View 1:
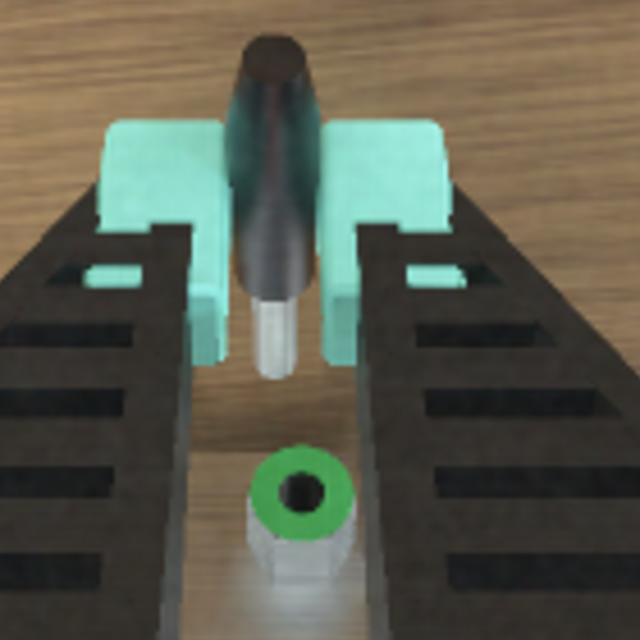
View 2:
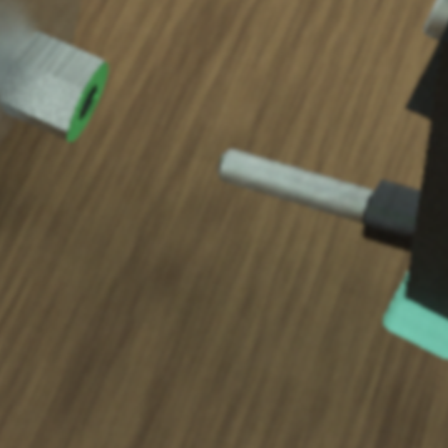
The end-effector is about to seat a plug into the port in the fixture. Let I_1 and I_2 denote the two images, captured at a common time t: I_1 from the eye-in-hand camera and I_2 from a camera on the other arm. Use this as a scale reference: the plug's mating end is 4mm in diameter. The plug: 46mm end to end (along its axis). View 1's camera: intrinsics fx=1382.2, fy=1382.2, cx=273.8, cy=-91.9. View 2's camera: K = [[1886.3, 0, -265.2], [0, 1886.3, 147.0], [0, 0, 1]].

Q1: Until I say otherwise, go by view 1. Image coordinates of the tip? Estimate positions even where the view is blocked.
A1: [275, 361]
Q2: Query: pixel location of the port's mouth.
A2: [301, 492]
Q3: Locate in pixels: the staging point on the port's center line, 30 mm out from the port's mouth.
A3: [305, 293]
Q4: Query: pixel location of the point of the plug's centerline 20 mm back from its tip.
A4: [274, 252]
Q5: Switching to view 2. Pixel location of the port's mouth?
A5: [87, 102]
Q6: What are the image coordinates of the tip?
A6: [221, 163]
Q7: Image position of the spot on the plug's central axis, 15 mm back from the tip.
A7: [347, 201]
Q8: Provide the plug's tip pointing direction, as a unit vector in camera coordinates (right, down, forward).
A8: [-0.82, -0.28, 0.49]
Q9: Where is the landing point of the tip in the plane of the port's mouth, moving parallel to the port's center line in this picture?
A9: [93, 105]
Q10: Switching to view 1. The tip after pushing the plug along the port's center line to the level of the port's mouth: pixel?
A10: [275, 465]
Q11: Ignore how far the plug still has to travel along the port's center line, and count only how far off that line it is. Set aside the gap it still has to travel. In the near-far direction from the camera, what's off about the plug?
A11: It's too far from the camera.
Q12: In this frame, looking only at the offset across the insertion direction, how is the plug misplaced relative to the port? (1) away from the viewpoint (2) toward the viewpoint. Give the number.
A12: 1
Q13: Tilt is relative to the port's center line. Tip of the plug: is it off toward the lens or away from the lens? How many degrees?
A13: Away from the lens, 11°
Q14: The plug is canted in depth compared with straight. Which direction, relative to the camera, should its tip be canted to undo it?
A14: Toward the camera
